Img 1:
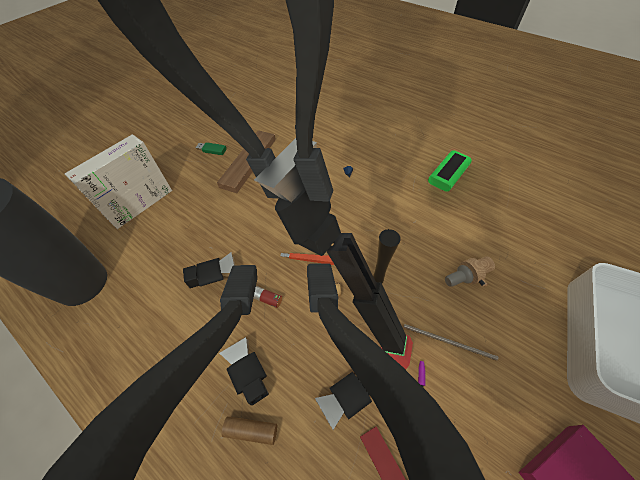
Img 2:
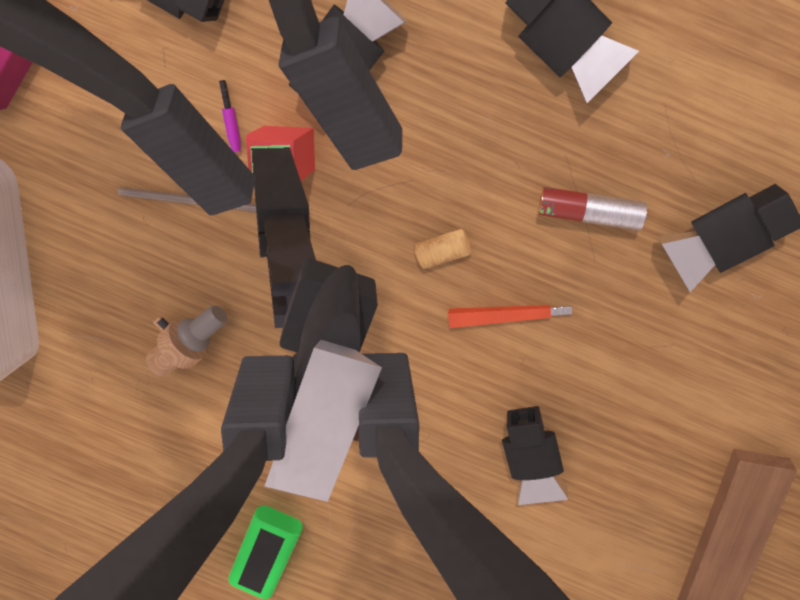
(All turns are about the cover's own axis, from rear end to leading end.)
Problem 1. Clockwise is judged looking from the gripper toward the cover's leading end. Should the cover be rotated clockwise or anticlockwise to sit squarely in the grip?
anticlockwise
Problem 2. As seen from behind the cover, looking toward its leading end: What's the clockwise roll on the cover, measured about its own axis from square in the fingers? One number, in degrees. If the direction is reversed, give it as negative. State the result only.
20
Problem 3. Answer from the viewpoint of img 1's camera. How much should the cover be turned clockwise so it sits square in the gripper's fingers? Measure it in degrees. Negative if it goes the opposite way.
-20
